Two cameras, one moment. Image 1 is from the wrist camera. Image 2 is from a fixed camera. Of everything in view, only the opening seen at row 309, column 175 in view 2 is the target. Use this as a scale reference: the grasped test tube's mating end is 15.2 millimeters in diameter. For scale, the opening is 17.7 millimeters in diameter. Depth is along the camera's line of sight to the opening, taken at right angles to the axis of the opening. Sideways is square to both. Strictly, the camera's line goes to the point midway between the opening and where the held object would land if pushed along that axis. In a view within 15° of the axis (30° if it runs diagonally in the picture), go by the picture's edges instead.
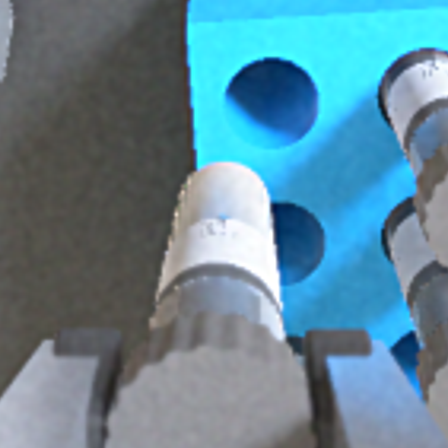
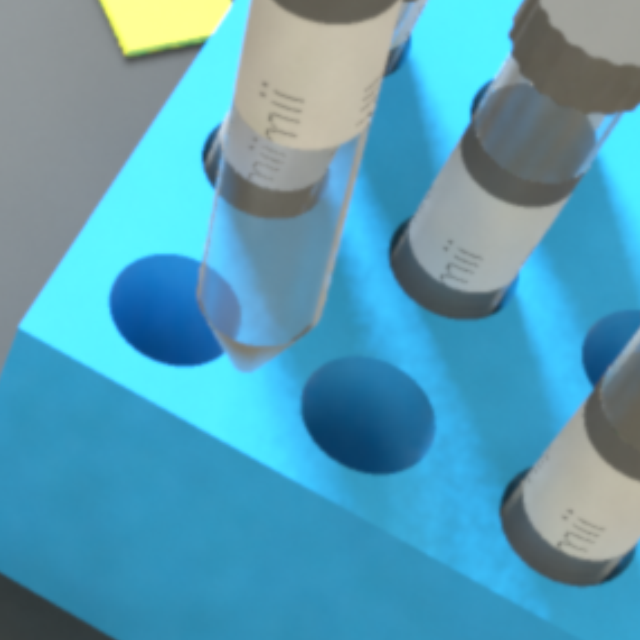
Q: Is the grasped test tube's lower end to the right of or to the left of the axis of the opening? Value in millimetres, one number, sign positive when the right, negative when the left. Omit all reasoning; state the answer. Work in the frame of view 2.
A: 10.9
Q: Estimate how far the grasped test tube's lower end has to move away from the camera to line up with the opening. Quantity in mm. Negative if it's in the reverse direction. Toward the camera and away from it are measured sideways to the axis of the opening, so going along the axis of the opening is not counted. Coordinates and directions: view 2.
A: 10.0
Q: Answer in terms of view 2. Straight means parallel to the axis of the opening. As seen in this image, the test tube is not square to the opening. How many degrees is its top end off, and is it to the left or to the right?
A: 9.0 degrees, to the left
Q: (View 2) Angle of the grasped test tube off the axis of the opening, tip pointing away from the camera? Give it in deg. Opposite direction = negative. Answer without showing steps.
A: -0.7
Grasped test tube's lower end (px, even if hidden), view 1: [225, 188]
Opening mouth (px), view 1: [271, 103]
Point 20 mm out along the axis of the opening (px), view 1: [275, 140]
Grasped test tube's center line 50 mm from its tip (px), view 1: [220, 273]
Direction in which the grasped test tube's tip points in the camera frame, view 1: [0.01, -0.15, 0.99]
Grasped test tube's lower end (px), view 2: [246, 360]
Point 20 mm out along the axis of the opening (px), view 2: [214, 225]
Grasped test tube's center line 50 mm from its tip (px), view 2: [303, 98]
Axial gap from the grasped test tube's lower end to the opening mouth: 10.7 mm
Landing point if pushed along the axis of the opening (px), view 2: [223, 402]
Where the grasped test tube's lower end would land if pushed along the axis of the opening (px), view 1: [225, 166]
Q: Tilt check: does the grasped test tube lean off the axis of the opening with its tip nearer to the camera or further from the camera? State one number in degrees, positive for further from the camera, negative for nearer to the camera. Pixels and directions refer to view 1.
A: 9.0
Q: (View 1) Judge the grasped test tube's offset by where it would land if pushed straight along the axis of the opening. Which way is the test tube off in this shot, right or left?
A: It's off to the left.
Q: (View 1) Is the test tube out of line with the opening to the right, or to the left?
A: left
